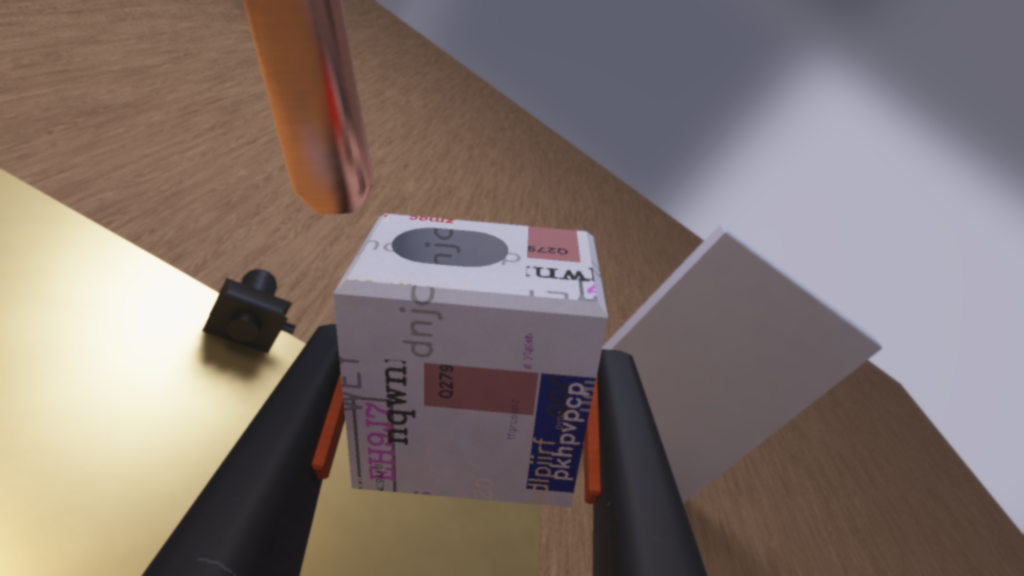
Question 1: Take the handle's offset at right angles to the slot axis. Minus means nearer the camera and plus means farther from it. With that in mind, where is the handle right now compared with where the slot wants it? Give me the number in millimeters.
+9 mm
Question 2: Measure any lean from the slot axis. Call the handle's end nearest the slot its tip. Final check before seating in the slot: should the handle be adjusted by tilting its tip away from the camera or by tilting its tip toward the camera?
It should be adjusted by tilting its tip 2° away from the camera.
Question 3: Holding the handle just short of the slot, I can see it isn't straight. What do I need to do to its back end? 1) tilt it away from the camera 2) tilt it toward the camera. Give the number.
2
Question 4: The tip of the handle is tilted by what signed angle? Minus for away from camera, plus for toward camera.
+2°
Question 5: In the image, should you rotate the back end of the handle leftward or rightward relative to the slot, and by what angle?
Rightward, 7°
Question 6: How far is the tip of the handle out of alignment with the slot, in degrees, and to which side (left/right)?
7 degrees, right
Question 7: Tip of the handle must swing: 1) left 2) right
1
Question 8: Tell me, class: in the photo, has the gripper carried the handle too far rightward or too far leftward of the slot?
It has carried it too far leftward.
